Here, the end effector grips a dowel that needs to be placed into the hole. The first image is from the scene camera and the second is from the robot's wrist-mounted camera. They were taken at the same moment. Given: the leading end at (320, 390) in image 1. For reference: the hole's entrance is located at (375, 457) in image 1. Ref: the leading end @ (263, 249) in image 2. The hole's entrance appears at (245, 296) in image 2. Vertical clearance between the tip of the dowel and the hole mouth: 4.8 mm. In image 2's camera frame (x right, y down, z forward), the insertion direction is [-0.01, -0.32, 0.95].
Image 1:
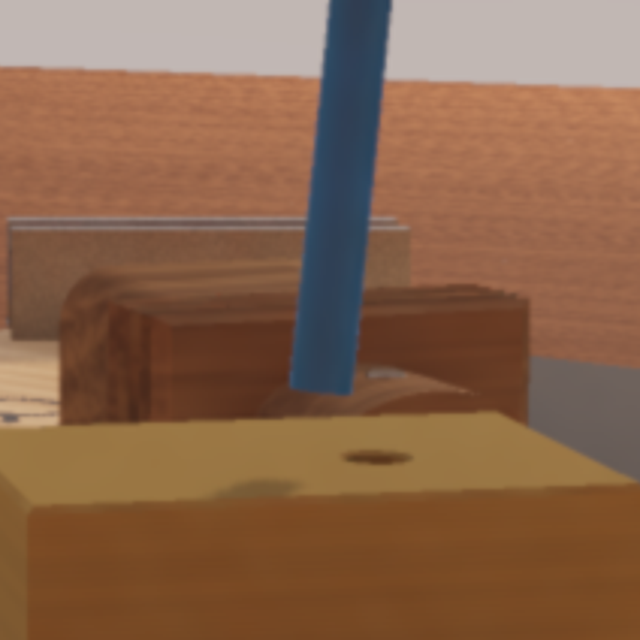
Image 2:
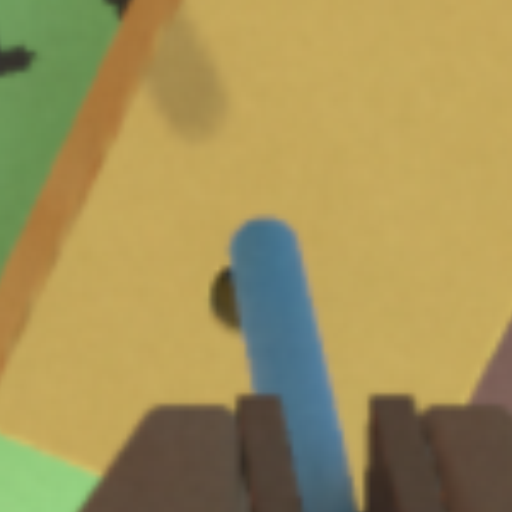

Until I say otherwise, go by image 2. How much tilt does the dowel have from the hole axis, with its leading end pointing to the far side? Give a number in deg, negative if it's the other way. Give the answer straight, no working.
-6.0
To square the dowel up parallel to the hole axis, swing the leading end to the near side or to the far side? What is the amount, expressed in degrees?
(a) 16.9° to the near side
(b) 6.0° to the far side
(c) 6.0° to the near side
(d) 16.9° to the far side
b
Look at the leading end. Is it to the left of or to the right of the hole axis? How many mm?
Right, 1.9 mm
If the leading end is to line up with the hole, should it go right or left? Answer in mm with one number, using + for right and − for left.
-1.9
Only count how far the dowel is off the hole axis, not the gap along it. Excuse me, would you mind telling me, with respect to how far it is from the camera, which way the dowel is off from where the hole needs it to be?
Too near the camera
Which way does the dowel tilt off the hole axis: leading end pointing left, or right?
Right
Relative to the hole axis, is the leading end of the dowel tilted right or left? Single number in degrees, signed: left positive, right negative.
-2.4
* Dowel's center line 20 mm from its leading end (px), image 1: (351, 86)
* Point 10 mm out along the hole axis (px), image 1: (377, 307)
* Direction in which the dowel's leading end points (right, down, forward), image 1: [-0.10, 0.99, 0.01]
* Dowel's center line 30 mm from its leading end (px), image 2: (310, 482)
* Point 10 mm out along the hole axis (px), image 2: (260, 348)
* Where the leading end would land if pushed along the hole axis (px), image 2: (256, 226)
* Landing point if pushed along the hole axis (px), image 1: (319, 463)
